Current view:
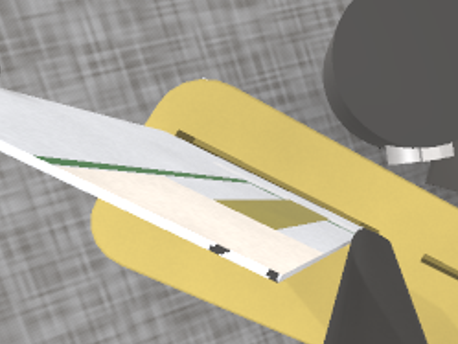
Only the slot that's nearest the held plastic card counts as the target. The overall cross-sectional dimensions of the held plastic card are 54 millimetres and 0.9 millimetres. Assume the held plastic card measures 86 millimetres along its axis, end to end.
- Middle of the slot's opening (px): (282, 187)
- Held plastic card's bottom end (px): (267, 183)
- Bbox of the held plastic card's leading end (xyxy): [169, 134, 364, 231]
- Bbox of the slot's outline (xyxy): [172, 129, 380, 239]
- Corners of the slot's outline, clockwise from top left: (178, 129), (380, 230), (375, 239), (172, 138)
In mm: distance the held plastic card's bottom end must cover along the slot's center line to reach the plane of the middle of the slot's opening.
Hard to tell when looking along the axis: probably 0 to 11 mm. A side view would settle it.
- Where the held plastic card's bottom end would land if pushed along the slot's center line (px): (268, 182)
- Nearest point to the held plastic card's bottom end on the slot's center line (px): (282, 188)
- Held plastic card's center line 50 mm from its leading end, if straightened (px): (261, 194)
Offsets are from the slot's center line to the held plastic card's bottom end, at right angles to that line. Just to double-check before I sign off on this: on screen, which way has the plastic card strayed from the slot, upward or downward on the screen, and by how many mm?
Upward, 1.4 mm
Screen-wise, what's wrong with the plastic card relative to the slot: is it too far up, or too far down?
It's too far up on the screen.
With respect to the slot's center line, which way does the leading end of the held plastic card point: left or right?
Right
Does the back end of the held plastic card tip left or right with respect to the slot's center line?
Left
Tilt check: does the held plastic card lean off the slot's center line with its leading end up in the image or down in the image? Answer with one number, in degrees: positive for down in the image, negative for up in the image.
4
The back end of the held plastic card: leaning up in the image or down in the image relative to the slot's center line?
Up
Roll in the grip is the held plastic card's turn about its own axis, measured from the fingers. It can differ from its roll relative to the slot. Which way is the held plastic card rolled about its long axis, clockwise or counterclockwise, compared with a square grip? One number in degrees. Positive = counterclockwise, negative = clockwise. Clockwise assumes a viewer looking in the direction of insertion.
0
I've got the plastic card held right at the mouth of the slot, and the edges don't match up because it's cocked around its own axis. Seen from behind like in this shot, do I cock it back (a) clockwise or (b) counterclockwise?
a
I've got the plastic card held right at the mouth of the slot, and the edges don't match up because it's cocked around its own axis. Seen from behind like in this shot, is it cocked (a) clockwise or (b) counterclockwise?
b
